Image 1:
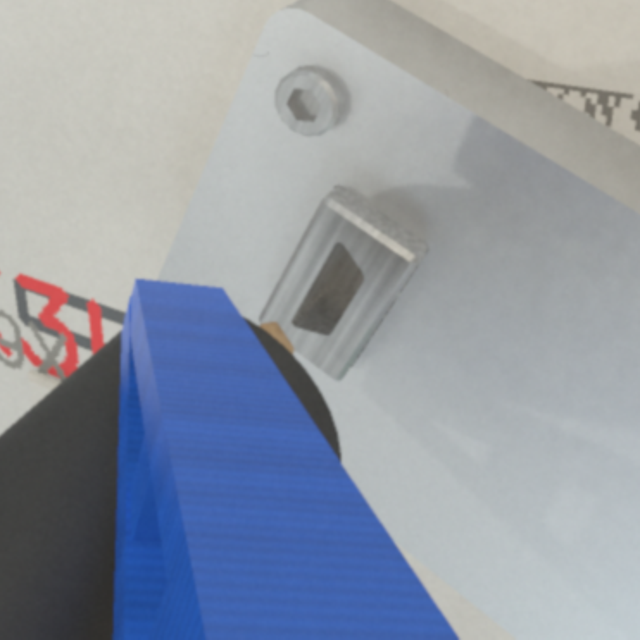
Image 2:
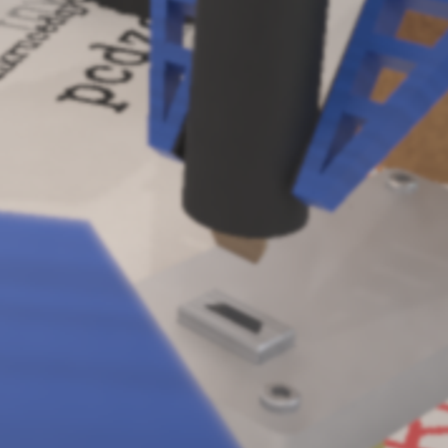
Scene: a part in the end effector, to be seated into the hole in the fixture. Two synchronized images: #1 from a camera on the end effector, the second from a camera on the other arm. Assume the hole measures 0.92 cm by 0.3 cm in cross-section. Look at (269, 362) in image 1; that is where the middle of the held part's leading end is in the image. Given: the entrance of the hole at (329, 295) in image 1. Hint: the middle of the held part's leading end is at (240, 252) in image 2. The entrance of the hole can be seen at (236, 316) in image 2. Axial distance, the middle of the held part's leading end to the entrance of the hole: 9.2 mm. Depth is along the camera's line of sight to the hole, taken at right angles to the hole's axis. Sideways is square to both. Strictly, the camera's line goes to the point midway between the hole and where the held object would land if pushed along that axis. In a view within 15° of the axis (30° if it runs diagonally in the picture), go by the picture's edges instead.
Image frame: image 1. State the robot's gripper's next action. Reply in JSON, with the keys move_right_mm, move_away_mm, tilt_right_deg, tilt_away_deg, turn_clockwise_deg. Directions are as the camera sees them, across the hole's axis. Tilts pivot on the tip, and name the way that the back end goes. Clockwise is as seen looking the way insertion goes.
{"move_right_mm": 0.1, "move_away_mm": 0.1, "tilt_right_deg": 0, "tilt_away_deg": 0, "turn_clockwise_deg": 0}
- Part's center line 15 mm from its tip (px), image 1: (133, 517)
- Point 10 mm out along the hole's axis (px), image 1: (264, 370)
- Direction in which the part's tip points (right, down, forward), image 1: [0.55, -0.35, 0.76]
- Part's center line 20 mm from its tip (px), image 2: (253, 108)
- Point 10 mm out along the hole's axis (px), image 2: (242, 247)
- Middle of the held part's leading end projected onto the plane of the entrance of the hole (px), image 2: (235, 316)
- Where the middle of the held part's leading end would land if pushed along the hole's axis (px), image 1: (329, 294)
